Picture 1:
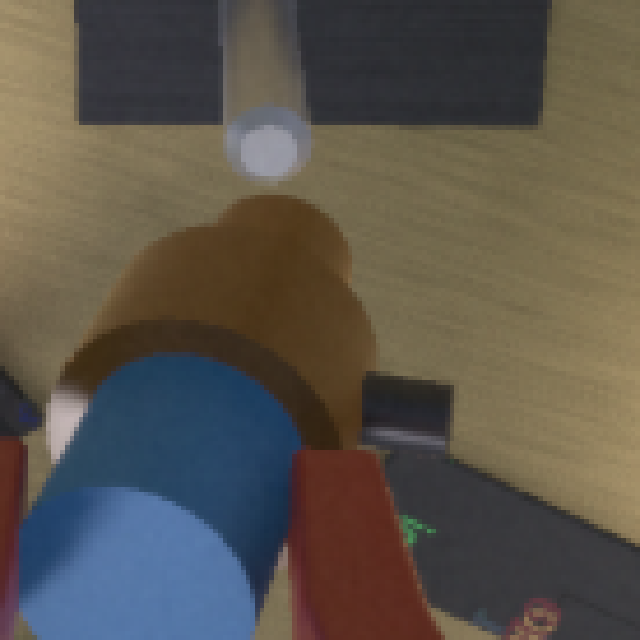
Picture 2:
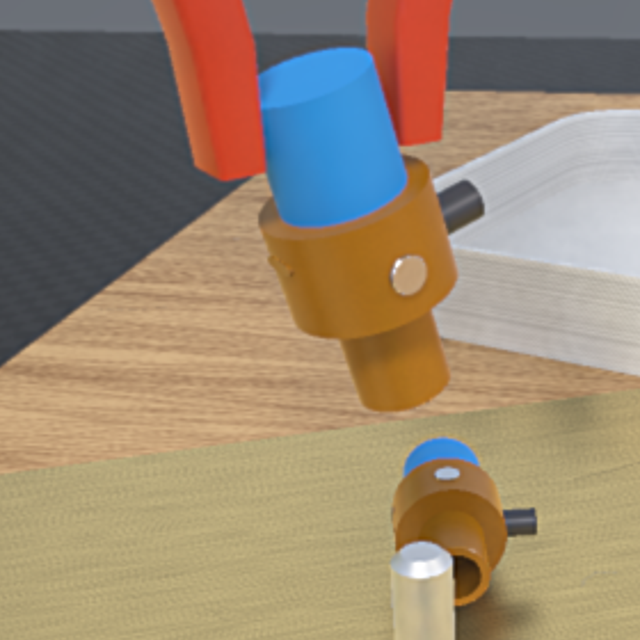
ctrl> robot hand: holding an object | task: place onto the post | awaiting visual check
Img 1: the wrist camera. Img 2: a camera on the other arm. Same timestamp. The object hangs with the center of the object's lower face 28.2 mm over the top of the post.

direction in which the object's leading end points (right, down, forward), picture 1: [0.27, -0.37, 0.89]
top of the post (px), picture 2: (420, 552)
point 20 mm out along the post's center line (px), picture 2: (415, 440)
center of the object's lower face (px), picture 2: (405, 386)
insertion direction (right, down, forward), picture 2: [0.04, 0.89, 0.45]

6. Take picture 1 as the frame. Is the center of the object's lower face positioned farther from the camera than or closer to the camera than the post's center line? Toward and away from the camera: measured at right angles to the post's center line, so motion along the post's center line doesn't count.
closer

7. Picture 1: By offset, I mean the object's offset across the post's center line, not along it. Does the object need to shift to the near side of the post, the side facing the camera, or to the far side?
far
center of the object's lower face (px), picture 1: (279, 259)
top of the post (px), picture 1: (268, 151)
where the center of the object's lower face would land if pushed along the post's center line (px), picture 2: (413, 545)

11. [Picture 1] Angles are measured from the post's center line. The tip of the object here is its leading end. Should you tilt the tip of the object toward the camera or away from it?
toward

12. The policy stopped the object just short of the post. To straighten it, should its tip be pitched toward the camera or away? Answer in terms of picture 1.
Its tip should be pitched toward the camera.
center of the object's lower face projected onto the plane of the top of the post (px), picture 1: (269, 132)
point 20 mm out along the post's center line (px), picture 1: (275, 239)

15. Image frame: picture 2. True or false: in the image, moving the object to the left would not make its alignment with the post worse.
False

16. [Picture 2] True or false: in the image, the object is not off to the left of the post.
False
